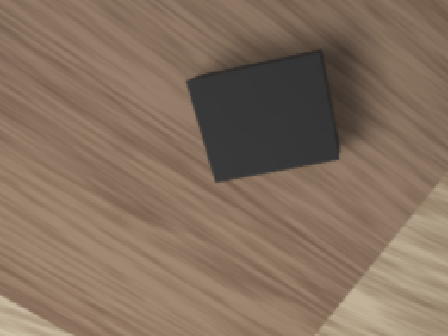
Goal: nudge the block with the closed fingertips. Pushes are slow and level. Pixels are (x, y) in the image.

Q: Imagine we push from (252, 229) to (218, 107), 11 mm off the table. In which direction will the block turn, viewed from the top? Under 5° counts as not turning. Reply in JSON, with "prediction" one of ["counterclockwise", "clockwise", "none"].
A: {"prediction": "clockwise"}
